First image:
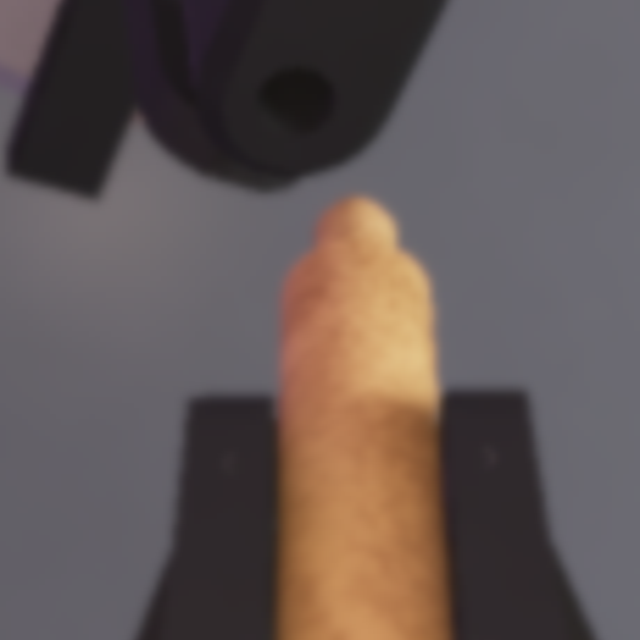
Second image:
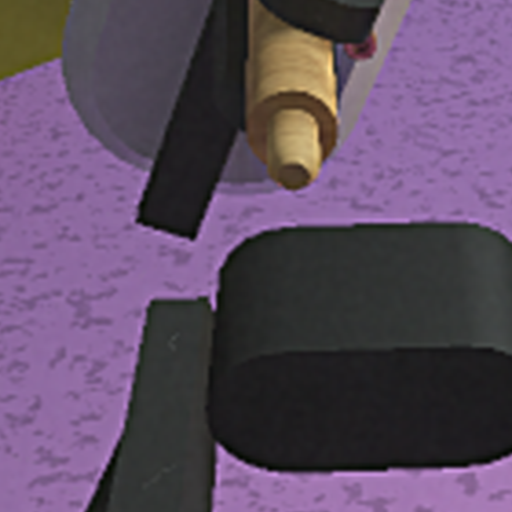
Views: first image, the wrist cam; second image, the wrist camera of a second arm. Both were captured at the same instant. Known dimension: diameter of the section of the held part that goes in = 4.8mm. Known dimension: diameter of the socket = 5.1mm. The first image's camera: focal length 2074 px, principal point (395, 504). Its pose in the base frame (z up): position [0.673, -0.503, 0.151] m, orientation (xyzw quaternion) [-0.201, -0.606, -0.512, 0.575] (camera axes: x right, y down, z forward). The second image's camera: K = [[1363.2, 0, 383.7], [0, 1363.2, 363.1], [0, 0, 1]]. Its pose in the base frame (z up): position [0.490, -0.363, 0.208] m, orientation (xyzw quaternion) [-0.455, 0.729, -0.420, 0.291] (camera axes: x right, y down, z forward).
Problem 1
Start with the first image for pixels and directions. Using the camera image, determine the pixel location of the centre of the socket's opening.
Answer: (296, 101)
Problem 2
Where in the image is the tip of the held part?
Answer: (353, 216)
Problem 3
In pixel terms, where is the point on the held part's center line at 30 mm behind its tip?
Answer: (362, 562)
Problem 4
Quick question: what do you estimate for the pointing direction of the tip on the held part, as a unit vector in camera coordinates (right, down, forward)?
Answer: [-0.03, -0.69, 0.73]
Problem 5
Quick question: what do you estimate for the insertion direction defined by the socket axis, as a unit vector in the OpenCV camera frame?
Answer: [-0.14, -0.68, 0.72]
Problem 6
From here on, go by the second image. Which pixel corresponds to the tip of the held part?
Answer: (293, 176)
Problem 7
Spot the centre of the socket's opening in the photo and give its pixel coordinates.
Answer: (300, 278)
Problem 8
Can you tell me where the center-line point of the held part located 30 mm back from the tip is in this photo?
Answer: (289, 34)
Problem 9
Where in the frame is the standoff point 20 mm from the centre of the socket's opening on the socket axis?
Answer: (304, 143)
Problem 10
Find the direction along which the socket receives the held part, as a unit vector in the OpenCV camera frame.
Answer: [0.03, 0.69, -0.73]
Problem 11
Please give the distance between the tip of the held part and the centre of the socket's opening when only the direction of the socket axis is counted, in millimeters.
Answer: 10.5 mm
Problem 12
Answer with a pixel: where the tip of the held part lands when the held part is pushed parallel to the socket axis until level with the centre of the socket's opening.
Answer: (291, 251)
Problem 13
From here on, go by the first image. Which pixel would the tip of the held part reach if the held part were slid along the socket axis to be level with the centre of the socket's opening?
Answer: (333, 122)
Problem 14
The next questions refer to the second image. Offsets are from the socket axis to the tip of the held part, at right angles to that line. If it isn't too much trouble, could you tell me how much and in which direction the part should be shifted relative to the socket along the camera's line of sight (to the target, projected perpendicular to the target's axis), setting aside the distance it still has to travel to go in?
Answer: 2.8 mm away from the camera
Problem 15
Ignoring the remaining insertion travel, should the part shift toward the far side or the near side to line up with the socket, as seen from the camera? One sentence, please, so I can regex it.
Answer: It should shift toward the far side.
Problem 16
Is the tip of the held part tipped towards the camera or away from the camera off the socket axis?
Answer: towards
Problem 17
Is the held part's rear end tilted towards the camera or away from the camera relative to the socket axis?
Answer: away
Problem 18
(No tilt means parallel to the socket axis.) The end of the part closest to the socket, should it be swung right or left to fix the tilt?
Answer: It should be swung left.
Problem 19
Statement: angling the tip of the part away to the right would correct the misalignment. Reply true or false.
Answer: false
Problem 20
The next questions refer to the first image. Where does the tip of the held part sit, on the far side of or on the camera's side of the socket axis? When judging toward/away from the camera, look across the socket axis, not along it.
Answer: far side
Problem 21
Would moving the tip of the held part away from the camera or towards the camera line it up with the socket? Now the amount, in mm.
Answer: towards, 2.1 mm
